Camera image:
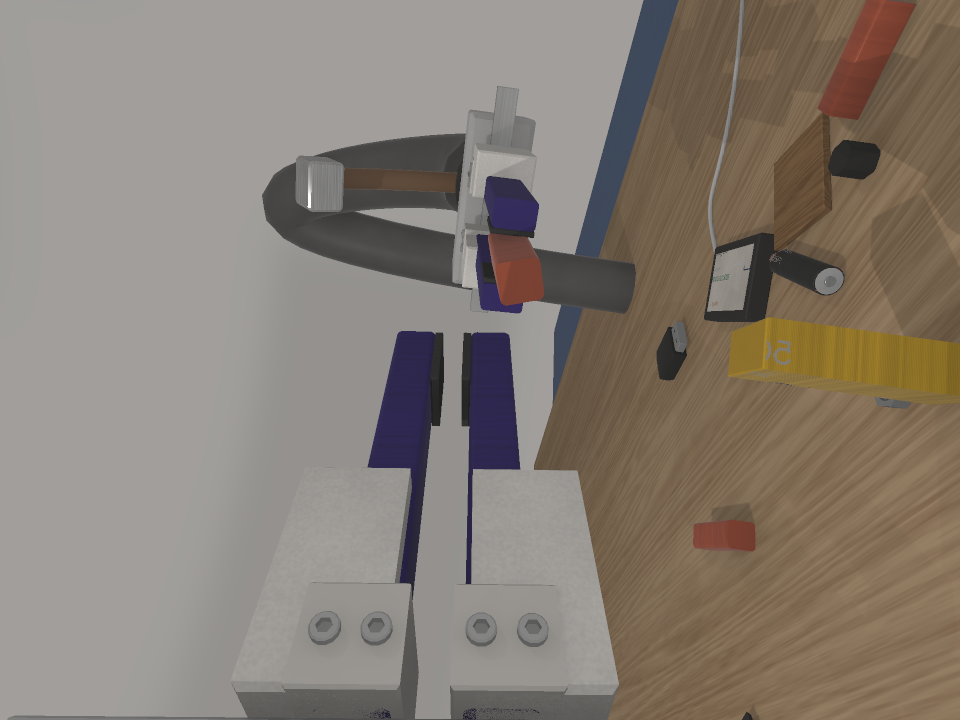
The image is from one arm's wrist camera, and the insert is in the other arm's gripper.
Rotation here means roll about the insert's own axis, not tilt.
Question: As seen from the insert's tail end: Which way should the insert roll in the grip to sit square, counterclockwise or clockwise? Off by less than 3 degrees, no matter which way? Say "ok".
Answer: counterclockwise
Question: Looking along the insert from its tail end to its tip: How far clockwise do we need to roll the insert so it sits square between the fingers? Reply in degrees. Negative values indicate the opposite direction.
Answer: -16
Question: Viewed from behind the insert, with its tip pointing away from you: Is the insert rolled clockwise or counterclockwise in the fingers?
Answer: clockwise
